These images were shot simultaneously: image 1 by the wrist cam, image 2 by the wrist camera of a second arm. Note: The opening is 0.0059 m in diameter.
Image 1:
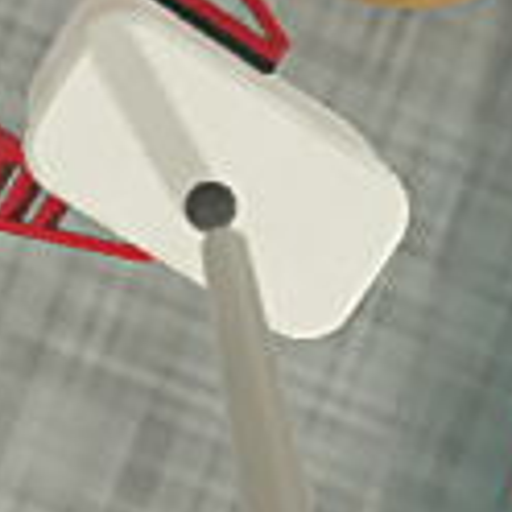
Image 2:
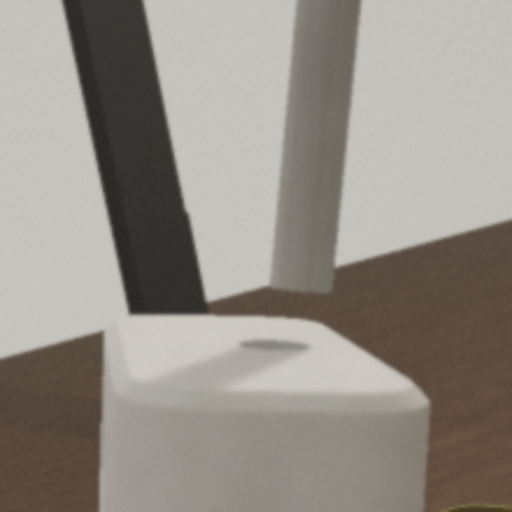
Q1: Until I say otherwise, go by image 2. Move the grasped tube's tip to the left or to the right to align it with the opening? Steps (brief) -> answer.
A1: Tip at [300, 289], opening at [274, 345]
Gap along the axis ≈ 4.4 mm
Pushed straight in, it lands at [298, 340]
Its miss has a component of 23.3 px to the right
Scale that way ≈ 12.03 px/mm
Offset = 23.3 / 12.03 = 1.9 mm
=> left
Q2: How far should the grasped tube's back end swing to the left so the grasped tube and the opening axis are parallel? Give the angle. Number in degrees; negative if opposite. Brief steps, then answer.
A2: Tip at [300, 289]
10 mm back along its center line: [312, 170]
If it were straight, that would be at [306, 170]
The difference has a component of 6.0 px to the right
At about 12.09 px/mm, that's 6.0 / 12.09 = 0.5 mm
Its back end leans asin(0.5 / 10) = 3° that way, so its tip points to the left
=> 3
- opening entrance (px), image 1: [210, 207]
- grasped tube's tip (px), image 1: [224, 250]
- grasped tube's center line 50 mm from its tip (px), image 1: [255, 403]
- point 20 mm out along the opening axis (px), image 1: [224, 246]
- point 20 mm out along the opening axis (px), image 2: [285, 99]
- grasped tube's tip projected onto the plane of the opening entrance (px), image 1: [221, 241]
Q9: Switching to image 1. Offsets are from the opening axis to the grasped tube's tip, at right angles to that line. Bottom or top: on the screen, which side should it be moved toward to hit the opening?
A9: top
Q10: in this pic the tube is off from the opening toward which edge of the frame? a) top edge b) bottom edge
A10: b
